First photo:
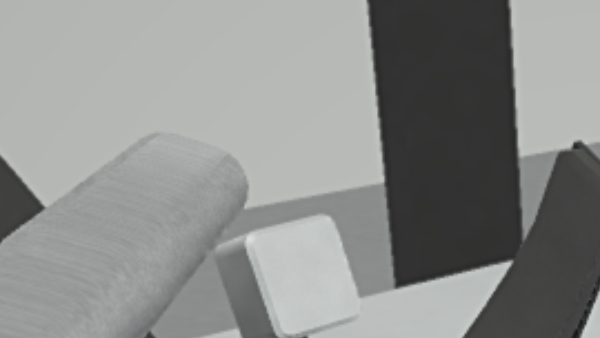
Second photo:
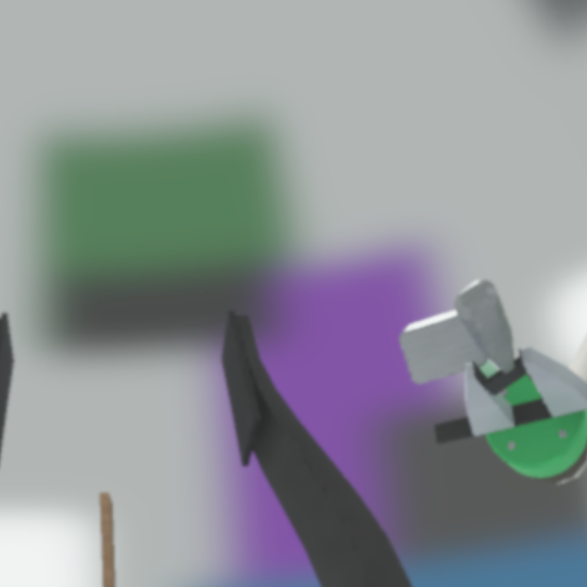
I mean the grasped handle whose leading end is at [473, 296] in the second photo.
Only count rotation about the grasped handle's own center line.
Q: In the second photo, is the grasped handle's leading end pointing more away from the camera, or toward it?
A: toward
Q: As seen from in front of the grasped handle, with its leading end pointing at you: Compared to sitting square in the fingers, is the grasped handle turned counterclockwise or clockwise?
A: counterclockwise
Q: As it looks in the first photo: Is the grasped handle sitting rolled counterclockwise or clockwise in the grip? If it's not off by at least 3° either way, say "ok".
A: clockwise
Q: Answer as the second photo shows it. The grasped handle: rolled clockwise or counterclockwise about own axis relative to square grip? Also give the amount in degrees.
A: counterclockwise, 20°
